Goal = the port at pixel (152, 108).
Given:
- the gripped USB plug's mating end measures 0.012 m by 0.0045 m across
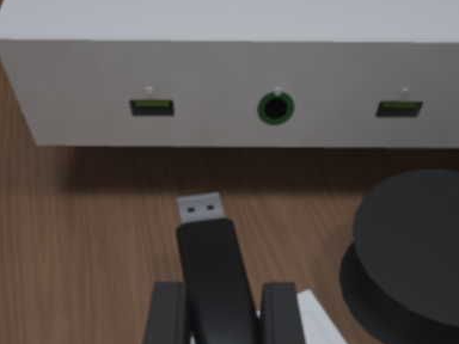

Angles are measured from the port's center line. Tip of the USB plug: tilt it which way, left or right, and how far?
10° to the right

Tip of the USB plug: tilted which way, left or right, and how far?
10° to the left

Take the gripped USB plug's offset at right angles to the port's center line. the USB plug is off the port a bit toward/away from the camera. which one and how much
away, 7 mm

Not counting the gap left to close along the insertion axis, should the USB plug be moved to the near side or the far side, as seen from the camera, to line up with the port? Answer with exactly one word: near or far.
near

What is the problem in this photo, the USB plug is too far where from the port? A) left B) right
B

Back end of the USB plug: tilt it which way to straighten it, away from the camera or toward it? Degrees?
Away from the camera, 4°
